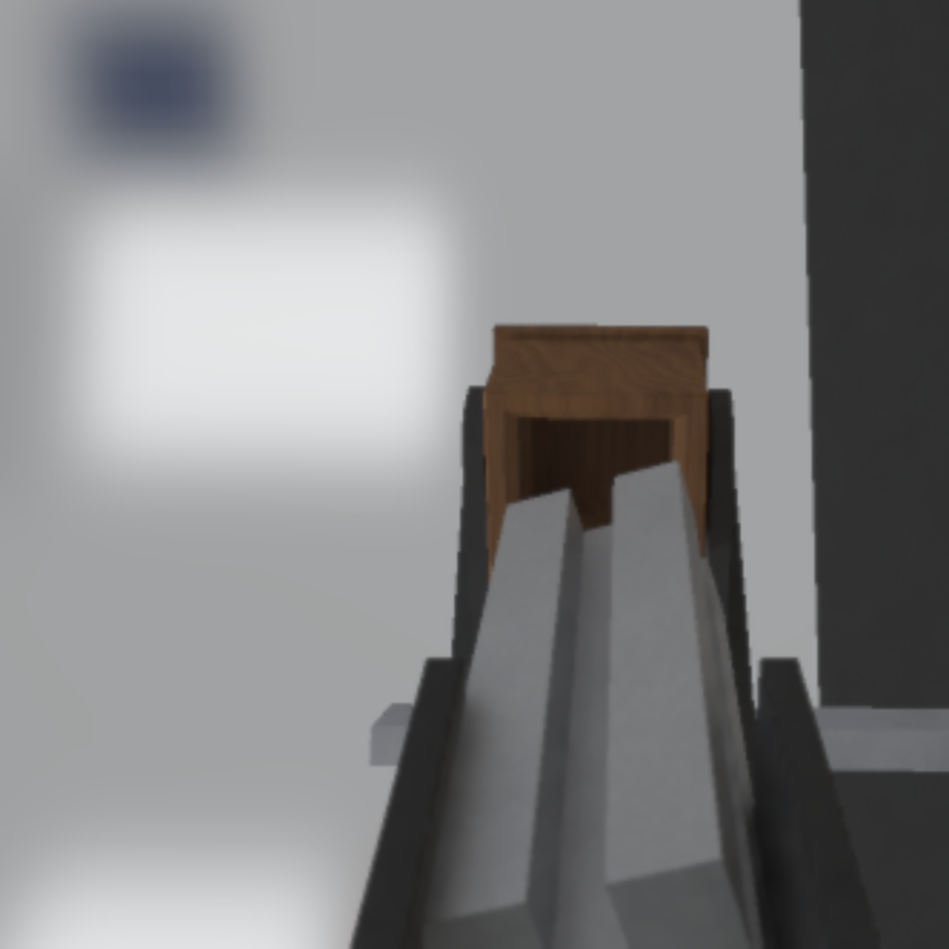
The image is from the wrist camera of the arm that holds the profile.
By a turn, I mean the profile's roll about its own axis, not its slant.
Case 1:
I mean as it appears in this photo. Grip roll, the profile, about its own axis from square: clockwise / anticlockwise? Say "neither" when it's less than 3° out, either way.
Anticlockwise
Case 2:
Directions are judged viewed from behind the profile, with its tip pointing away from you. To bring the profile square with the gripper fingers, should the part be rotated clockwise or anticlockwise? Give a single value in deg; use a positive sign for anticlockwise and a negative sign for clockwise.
-17
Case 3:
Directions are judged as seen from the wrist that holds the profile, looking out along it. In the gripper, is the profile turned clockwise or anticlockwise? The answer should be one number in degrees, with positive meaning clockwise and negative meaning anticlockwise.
-17
